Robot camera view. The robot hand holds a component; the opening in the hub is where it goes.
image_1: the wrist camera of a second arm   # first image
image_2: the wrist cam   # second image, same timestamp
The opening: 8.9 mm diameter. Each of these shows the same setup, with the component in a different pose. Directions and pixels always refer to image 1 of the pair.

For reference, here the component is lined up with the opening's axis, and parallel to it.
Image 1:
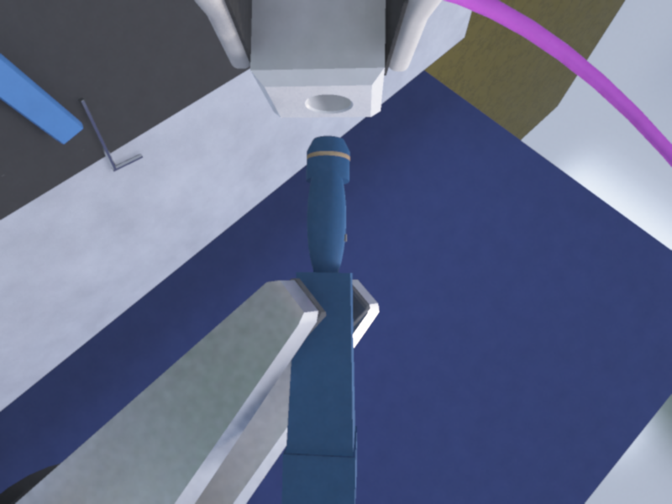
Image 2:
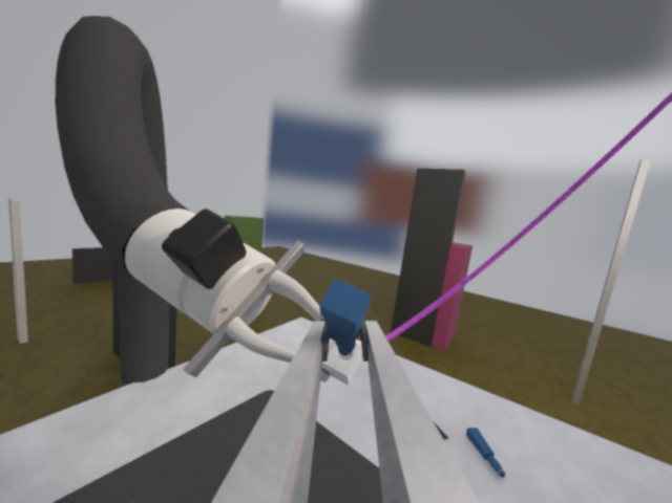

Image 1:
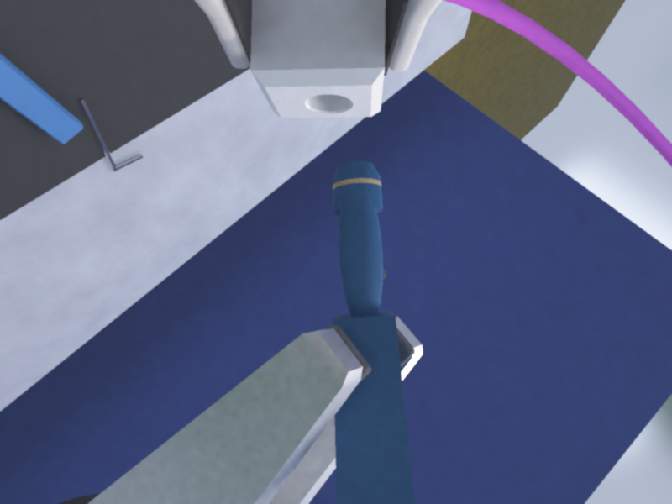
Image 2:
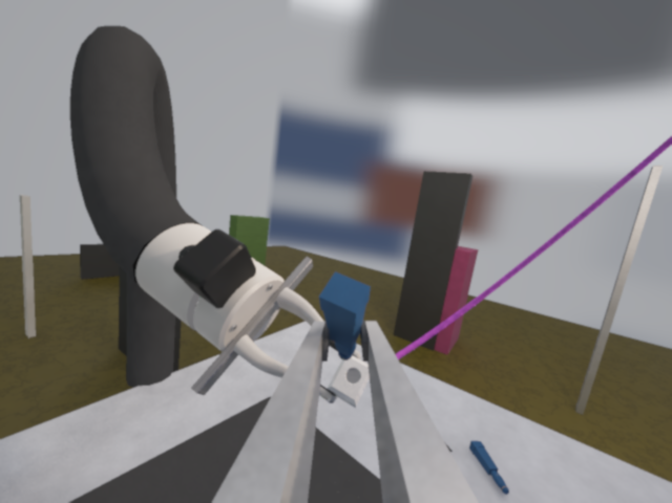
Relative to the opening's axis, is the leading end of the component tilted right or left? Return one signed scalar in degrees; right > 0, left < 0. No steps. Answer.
-4
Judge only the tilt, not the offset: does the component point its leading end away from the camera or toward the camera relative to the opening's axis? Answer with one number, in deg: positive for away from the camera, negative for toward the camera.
+3
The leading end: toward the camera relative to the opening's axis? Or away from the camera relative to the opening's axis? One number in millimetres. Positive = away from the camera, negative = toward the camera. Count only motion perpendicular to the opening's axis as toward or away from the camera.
-8.6
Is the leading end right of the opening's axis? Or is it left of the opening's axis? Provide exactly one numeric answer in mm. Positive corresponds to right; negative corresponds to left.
+5.2

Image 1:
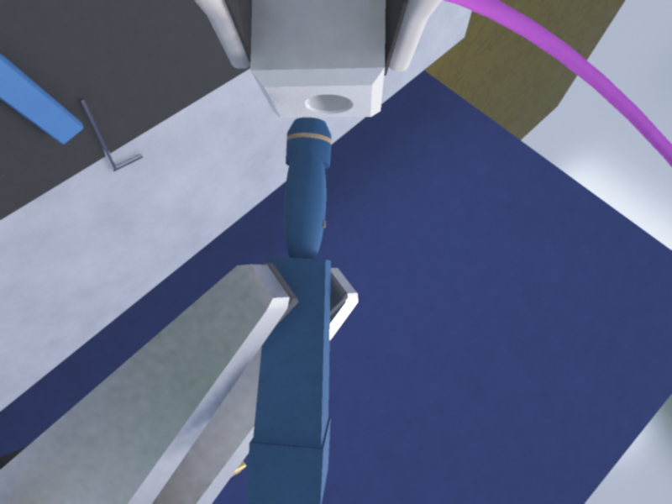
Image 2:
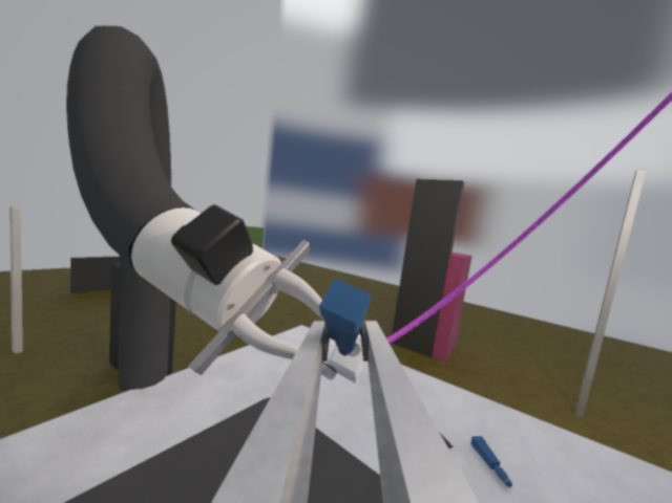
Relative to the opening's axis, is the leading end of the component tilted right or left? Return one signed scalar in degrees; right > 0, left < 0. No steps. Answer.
+2
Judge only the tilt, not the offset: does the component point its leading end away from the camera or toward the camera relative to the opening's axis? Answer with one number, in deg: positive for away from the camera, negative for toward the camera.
-1
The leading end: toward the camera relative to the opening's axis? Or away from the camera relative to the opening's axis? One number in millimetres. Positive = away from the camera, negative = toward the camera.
-2.8
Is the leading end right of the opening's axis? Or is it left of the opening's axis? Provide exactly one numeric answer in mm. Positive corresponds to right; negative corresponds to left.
-3.7

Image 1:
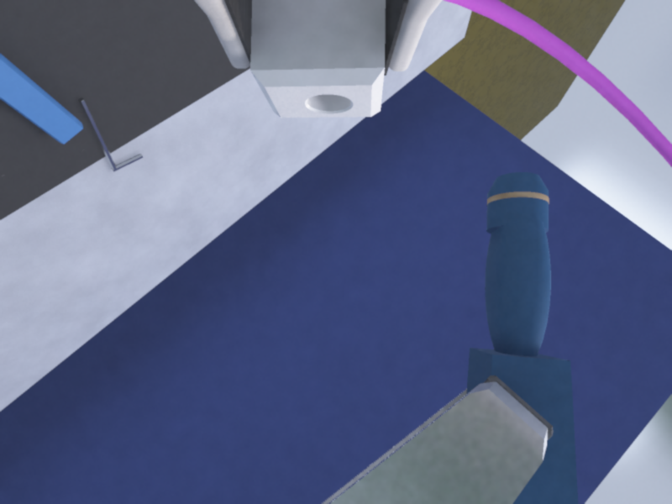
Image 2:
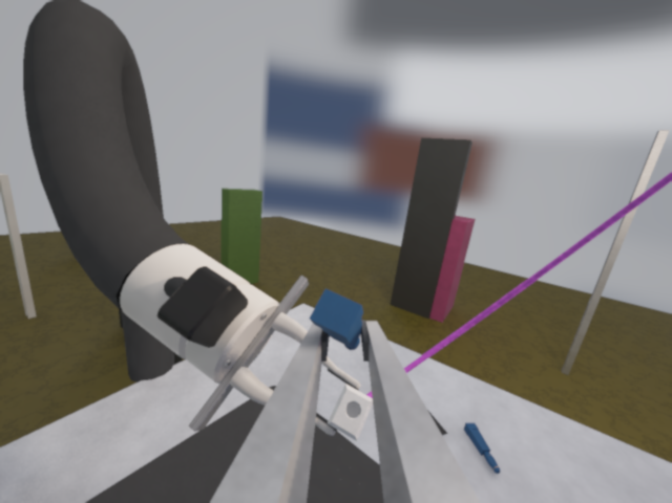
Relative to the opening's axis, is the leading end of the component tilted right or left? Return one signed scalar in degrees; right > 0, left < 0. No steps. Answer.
+2
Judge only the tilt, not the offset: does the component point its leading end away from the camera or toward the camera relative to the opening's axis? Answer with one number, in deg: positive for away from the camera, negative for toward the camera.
+6
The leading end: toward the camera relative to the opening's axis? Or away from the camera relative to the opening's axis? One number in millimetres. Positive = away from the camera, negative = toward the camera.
-13.3
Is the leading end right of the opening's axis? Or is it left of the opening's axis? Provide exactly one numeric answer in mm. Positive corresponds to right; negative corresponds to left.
+32.3
